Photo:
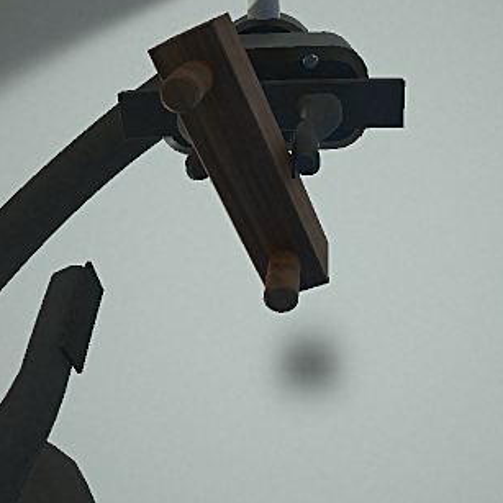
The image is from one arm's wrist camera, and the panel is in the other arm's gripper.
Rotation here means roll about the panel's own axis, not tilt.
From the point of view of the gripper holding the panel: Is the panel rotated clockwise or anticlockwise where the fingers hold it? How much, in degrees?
20 degrees clockwise

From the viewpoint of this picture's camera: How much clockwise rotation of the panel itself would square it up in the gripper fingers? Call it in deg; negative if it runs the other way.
20
